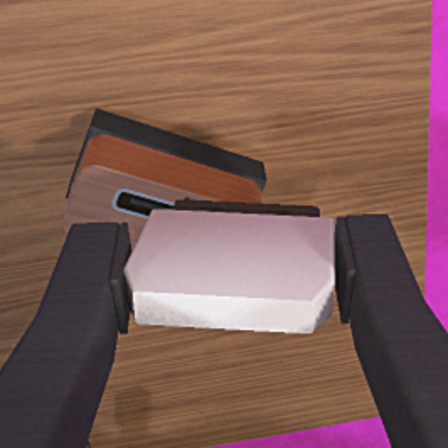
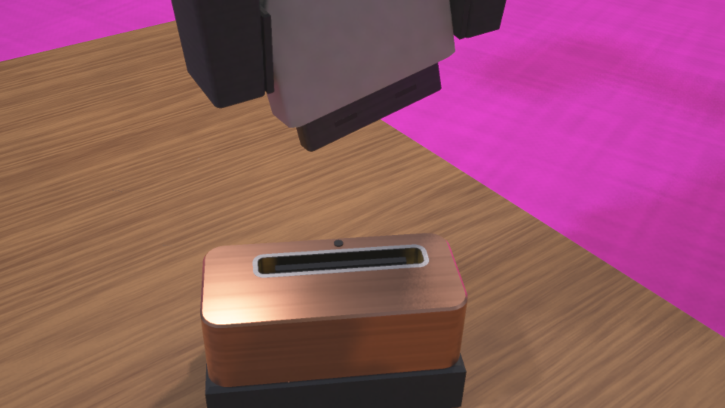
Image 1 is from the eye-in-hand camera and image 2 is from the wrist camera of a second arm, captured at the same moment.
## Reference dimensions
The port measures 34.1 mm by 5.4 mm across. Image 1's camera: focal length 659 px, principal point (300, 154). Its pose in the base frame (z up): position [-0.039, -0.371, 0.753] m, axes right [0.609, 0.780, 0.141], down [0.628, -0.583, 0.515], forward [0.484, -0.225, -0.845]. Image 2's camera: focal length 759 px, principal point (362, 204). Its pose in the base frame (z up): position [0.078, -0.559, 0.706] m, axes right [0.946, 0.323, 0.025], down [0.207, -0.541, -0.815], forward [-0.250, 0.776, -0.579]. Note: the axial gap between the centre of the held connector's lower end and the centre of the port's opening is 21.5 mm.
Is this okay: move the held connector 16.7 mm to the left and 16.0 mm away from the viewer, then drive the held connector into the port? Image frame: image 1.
No. Swing the held connector's back end 11 degrees to the right and 5 degrees away from the viewer, pivoting on its leading end. Turn it 24 degrees clockwise, as seen from its back end. Then make that move, and push it straight in.
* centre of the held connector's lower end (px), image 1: (247, 211)
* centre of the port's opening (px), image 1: (179, 216)
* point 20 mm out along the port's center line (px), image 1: (178, 264)
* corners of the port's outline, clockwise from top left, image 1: (120, 190), (242, 225), (234, 240), (114, 206)
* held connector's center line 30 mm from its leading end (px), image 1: (228, 292)
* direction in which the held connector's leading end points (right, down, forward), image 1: [0.05, -0.44, 0.90]
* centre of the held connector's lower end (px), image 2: (373, 116)
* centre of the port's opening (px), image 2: (341, 260)
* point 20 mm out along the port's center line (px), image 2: (342, 179)
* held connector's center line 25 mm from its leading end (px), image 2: (350, 5)
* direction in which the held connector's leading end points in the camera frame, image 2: [0.18, 0.78, 0.59]
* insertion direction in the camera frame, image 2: [-0.03, 0.82, 0.58]
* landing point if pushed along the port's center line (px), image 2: (369, 198)
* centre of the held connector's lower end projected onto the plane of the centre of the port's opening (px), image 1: (241, 162)
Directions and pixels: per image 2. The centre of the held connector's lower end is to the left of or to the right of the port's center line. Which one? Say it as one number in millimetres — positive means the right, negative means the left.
5.8
